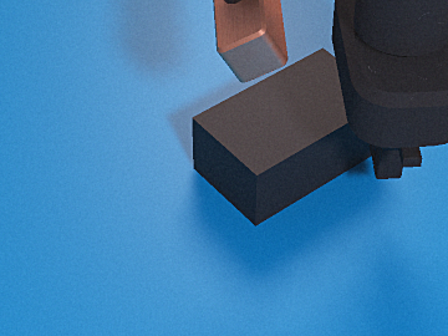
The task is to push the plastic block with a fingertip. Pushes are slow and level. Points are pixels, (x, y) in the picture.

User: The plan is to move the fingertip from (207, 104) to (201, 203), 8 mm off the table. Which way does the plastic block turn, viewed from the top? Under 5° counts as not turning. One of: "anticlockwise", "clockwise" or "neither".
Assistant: anticlockwise
